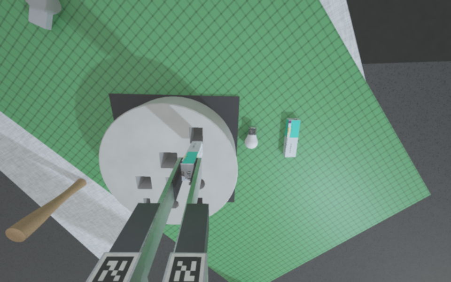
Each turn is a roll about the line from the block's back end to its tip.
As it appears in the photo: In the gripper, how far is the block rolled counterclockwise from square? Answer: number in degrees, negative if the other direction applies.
0
